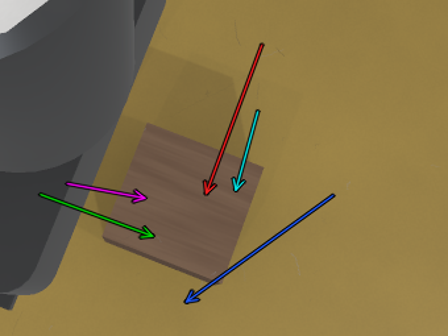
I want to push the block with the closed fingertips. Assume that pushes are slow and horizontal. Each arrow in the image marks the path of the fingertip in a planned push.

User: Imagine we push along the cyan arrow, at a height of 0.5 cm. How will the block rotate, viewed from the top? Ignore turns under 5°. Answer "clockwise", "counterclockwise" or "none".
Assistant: clockwise
